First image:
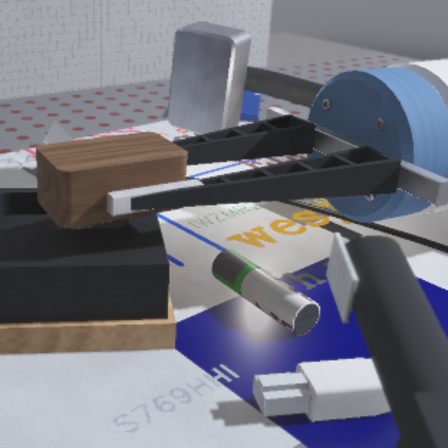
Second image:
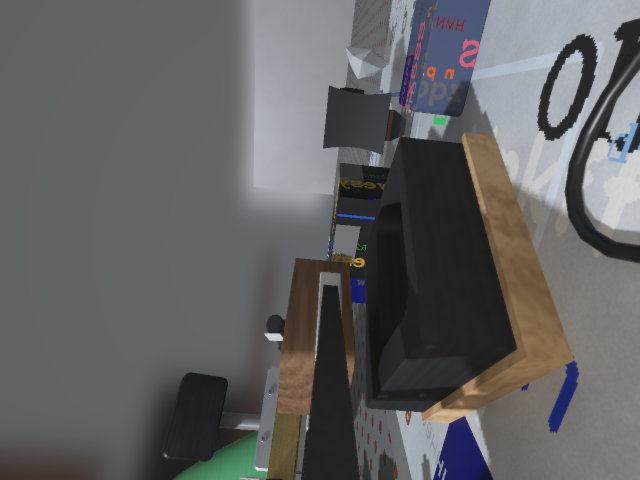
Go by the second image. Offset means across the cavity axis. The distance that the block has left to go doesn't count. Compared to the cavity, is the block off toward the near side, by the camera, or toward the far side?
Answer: Toward the far side, 9.1 mm.

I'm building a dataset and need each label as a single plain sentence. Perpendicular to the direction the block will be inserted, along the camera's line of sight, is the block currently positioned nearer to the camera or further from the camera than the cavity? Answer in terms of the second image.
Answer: It is positioned further from the camera.

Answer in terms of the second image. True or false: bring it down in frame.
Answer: False
